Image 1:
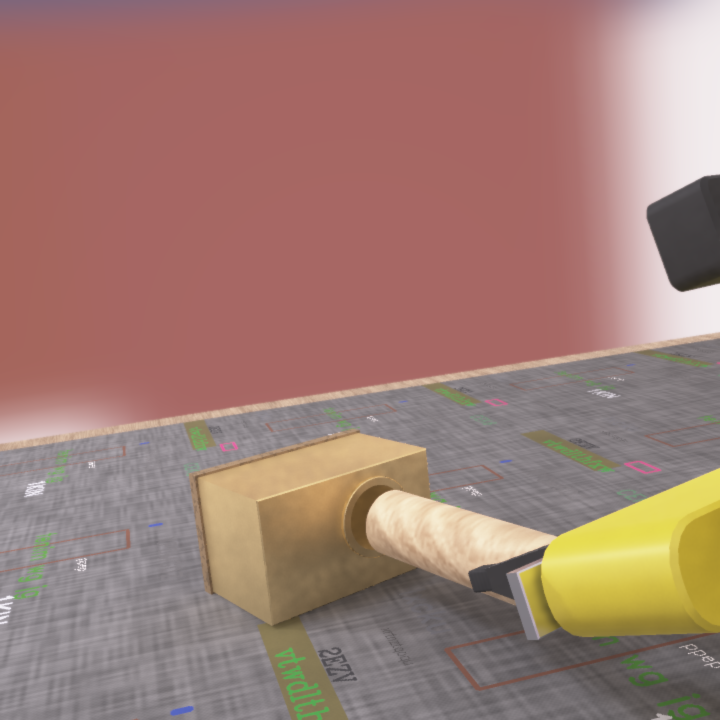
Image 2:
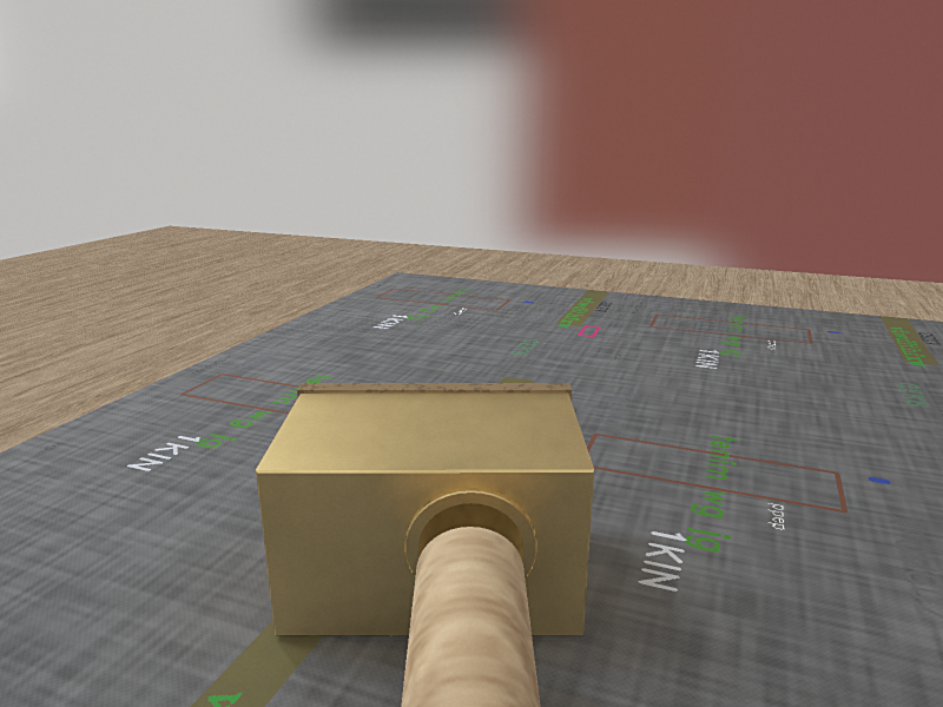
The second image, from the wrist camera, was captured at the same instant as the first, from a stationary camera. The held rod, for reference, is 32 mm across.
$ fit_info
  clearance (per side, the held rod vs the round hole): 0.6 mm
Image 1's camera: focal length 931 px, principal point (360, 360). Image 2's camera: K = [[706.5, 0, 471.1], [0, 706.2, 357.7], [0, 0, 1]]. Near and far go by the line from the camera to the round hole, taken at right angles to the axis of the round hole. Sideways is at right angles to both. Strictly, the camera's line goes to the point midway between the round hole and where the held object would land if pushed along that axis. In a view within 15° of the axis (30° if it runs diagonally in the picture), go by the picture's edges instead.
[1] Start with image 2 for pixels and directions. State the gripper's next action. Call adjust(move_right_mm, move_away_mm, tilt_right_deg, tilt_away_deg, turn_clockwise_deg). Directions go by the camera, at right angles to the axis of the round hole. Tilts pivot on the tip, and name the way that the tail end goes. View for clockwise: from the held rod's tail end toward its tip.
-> adjust(0.3, 0.2, 0, 0, 0)
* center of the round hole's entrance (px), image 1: (377, 517)
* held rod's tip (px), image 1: (391, 522)
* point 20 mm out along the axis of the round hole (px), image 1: (402, 525)
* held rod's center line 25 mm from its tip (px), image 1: (424, 533)
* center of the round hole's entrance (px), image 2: (470, 549)
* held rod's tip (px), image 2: (470, 573)
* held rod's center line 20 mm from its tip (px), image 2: (470, 619)
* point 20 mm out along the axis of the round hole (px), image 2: (470, 590)
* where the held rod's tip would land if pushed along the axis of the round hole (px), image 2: (470, 549)
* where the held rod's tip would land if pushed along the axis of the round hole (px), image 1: (377, 517)
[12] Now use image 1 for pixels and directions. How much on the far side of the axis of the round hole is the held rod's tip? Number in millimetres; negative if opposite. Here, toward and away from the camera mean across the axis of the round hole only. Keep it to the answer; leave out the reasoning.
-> -0.3
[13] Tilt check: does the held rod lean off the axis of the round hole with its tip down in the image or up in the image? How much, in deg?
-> 0°
